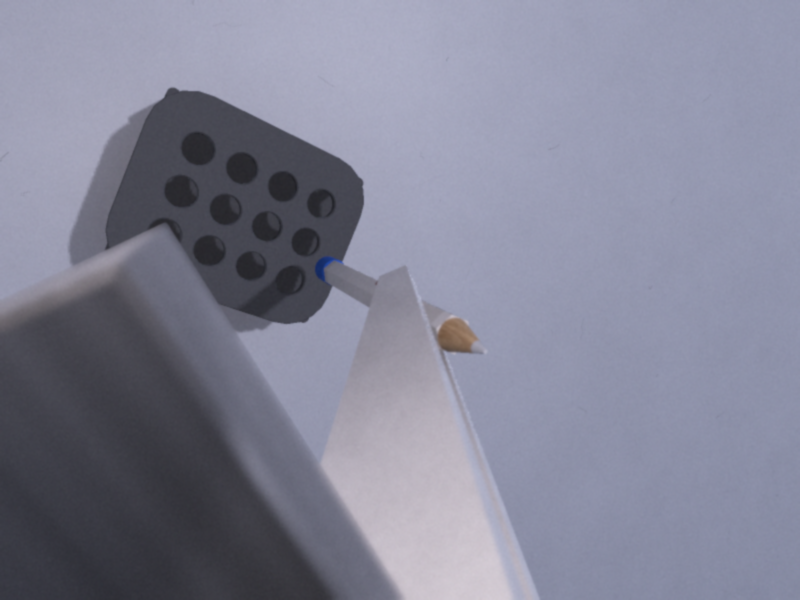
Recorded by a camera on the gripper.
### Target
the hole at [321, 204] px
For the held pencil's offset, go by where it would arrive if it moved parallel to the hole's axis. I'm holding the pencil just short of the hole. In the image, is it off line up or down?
down
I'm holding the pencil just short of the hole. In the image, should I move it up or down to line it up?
up
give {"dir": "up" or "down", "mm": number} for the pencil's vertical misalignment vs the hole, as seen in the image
{"dir": "down", "mm": 23}
